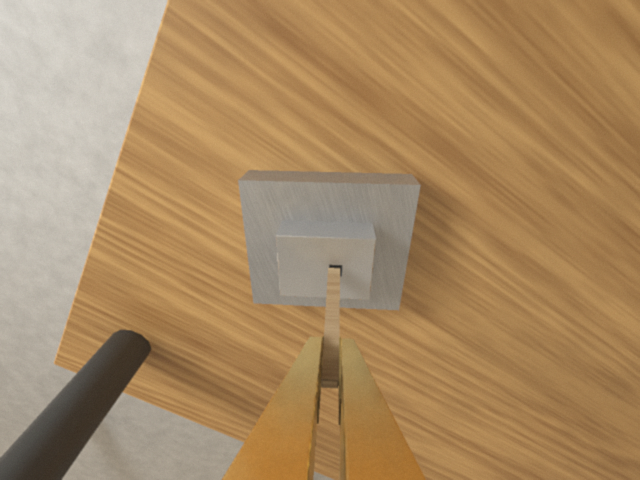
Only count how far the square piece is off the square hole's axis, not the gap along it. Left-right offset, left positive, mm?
1.0 mm

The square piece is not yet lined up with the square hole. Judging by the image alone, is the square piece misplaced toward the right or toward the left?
Toward the left

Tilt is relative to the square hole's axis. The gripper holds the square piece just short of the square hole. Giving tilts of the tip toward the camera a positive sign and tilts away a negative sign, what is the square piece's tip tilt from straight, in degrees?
+10°

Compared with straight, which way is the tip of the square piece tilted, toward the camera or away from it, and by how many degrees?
Toward the camera, 10°

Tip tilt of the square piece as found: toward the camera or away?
As found, the tip is tilted 10° toward the camera.
